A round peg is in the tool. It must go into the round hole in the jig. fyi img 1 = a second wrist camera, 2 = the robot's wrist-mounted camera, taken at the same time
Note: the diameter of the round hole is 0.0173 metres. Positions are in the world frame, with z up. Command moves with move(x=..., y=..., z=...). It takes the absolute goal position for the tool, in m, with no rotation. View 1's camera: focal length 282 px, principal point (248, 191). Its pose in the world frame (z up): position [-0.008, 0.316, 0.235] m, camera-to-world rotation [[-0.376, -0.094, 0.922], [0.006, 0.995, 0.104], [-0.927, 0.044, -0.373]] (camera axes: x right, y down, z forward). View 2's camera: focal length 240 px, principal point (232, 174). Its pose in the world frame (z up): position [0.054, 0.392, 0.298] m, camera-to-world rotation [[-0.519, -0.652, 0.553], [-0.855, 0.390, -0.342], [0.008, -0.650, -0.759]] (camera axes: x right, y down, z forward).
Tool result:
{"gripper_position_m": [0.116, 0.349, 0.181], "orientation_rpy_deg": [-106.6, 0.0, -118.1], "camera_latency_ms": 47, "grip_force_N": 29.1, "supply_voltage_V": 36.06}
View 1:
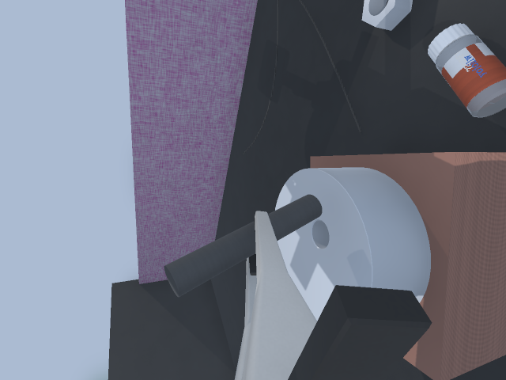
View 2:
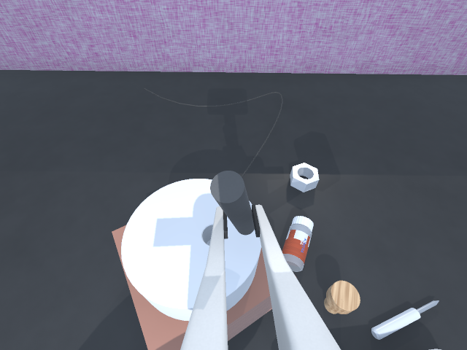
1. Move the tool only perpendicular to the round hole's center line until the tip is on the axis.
move(x=0.128, y=0.369, z=0.181)
